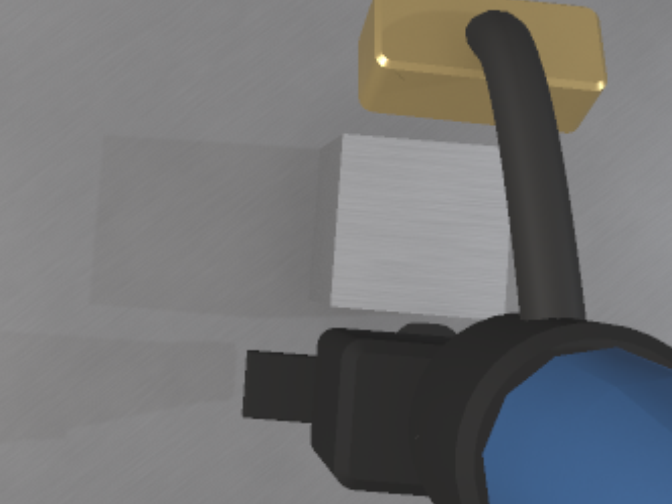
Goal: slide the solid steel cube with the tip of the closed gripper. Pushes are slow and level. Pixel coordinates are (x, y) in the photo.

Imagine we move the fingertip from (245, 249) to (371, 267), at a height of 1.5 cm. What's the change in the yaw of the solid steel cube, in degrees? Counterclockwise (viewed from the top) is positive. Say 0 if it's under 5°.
13
